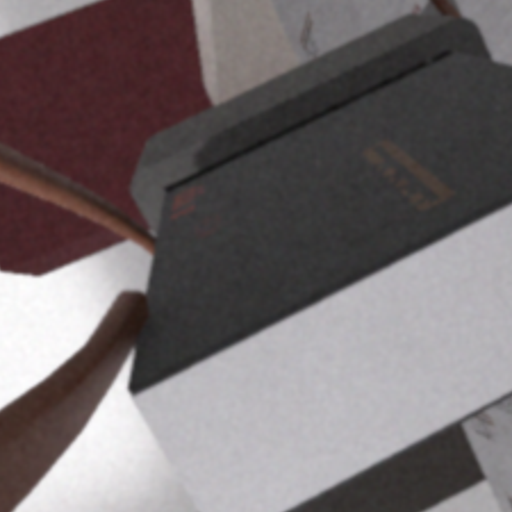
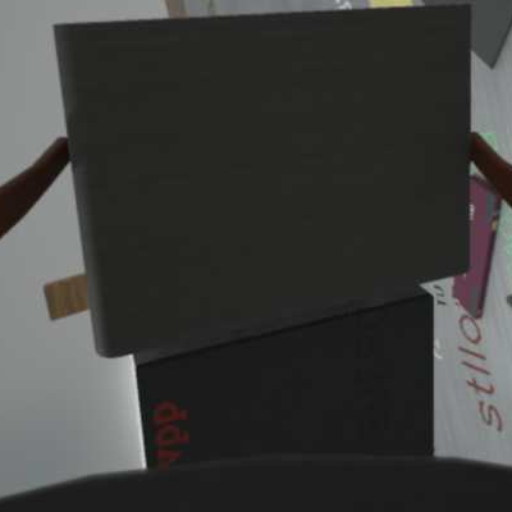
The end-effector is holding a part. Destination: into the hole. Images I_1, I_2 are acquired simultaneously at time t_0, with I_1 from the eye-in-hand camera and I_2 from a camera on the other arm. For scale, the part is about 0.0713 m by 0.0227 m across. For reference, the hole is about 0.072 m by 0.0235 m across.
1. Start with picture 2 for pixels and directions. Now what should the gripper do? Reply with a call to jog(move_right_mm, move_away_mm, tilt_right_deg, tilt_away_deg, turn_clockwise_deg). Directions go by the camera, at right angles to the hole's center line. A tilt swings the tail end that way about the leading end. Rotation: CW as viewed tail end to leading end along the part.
jog(0.0, 0.0, 0, 0, 0)
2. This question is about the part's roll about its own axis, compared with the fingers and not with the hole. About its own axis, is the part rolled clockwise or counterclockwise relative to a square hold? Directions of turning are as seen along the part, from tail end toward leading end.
counterclockwise
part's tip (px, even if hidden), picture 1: (335, 167)
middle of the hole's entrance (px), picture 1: (332, 163)
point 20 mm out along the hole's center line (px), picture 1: (343, 176)
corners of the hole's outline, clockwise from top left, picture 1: (163, 188), (450, 48), (490, 139), (213, 278)
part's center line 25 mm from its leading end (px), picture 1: (350, 186)
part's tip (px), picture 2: (282, 305)
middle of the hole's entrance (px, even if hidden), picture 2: (280, 279)
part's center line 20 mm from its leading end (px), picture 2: (286, 378)
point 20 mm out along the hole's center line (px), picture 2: (285, 355)
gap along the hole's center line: 6.6 mm
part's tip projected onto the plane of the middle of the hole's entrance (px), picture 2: (280, 279)
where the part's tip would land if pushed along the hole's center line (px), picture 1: (332, 163)
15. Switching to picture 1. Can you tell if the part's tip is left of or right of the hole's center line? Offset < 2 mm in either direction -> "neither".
neither
